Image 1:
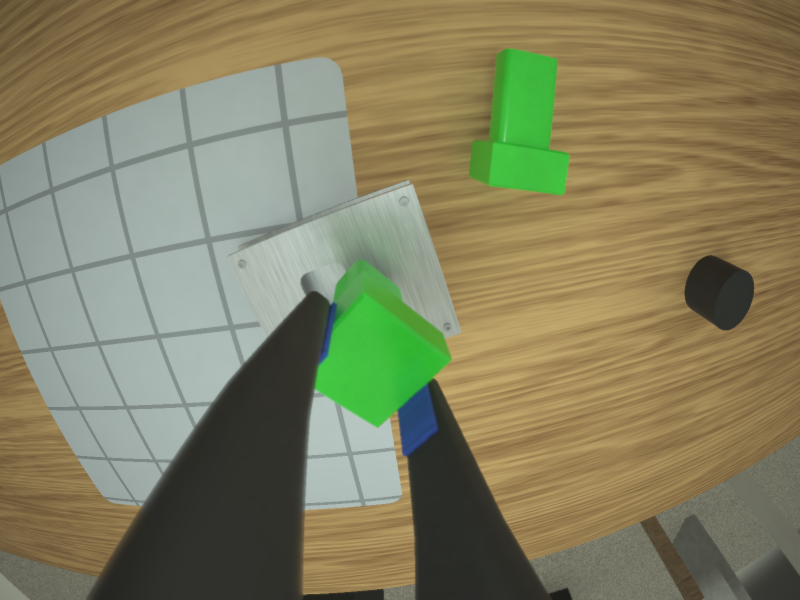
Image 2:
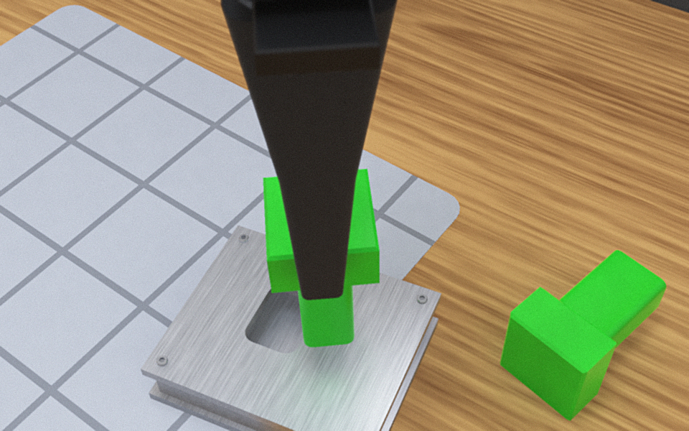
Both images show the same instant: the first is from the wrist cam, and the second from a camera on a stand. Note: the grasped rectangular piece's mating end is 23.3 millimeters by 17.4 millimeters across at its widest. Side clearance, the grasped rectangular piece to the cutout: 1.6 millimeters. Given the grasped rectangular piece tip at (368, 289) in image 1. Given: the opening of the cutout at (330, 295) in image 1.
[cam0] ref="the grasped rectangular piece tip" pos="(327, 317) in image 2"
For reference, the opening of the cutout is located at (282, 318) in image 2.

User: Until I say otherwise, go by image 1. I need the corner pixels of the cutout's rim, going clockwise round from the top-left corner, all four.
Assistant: (296, 276), (341, 259), (363, 313), (321, 328)
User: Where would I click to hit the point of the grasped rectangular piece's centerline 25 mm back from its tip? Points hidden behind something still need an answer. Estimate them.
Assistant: (369, 317)
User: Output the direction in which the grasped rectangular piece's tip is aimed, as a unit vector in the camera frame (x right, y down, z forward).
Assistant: [-0.08, -0.41, 0.91]
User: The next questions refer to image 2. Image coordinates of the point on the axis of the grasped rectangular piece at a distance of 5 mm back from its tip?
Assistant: (326, 309)
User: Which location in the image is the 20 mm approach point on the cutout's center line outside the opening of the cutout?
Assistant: (279, 284)
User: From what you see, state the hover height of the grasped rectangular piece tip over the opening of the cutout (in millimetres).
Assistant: 10 mm
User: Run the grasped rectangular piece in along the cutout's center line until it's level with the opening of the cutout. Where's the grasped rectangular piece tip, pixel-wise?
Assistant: (327, 333)
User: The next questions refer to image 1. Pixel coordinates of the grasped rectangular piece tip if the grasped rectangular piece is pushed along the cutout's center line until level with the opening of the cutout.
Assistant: (368, 281)
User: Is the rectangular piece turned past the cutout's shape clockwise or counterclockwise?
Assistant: counterclockwise
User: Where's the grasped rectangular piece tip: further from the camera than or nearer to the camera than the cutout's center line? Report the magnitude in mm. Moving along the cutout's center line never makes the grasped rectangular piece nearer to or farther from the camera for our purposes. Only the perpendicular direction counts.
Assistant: Nearer, 9 mm
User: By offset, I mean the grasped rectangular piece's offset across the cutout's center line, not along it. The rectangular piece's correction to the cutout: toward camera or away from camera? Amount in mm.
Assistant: Away from camera, 9 mm.
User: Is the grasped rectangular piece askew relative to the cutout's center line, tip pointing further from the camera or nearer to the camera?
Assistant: Nearer
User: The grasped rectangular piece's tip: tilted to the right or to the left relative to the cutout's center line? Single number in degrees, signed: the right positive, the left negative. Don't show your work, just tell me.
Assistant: -1
